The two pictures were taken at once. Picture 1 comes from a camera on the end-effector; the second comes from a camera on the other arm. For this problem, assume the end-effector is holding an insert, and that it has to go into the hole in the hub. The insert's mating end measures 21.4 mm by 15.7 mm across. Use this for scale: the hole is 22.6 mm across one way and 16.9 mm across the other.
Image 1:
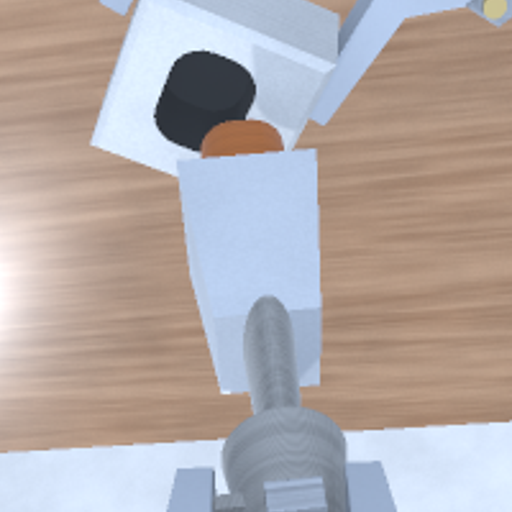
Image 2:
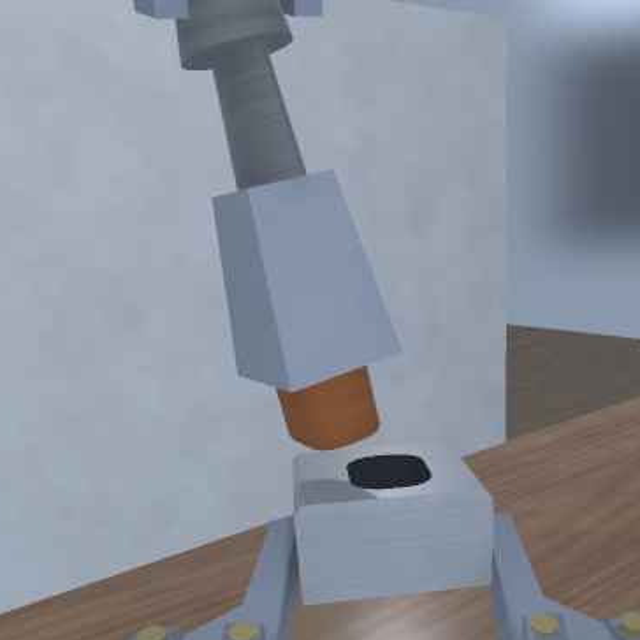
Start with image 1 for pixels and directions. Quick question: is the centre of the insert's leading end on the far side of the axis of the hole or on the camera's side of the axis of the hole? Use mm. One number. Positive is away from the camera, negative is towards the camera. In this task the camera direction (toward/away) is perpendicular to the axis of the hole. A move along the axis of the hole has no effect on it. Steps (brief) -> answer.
Image 1: leading end at (242, 164), hole at (204, 104)
Image 2: leading end at (334, 432), hole at (388, 470)
Let g be the gap along the axis, d the offset away from image 1's camera, and s the offset to the right in image 1
s ≈ 9.3 mm
In image 1 it looks 9.4 mm out along the axis: 0.57 g + 0.82 d - 0.03 s = 9.4
In image 2 it looks 8.7 mm out along the axis: 0.95 g + 0.3 d - 0.1 s = 8.7
Solving: g = 8.2 mm, d = 6.1 mm
Answer: 6.1
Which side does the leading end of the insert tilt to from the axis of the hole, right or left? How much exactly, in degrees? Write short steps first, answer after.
Leading end at (242, 164)
50 mm back along its center line: (269, 353)
If it were straight, that would be at (216, 351)
The difference has a component of 52.8 px right
At about 6.12 px/mm, that's 52.8 / 6.12 = 8.6 mm
Its back end leans asin(8.6 / 50) = 10° that way, so its leading end points left
Answer: 10 deg left
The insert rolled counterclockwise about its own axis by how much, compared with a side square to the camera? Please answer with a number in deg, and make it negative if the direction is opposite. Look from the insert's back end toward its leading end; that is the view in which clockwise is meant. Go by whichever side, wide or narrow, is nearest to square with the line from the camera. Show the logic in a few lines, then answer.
Across its leading end, its midline runs from (204, 167) to (281, 160)
Square to the camera, that would run from (204, 169) to (281, 158)
So it's rolled about 4° clockwise
Answer: -4
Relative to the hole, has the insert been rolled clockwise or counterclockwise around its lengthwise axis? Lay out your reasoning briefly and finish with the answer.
Across its leading end, its midline runs from (204, 167) to (281, 160)
Matched to the hole, that would run from (206, 154) to (278, 173)
So it's rolled about 24° counterclockwise
Answer: counterclockwise
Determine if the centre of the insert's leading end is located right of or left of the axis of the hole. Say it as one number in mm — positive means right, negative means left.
9.3
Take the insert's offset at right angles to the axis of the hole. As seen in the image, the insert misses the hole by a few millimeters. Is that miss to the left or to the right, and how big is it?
To the right, 9.3 mm
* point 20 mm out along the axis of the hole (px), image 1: (192, 167)
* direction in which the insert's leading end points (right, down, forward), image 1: [-0.11, -0.75, 0.65]
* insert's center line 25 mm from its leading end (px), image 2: (304, 315)
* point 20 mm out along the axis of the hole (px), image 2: (382, 376)
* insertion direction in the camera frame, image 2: [0.05, 0.95, 0.32]
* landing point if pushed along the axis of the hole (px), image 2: (337, 469)
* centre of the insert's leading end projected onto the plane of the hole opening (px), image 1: (246, 139)
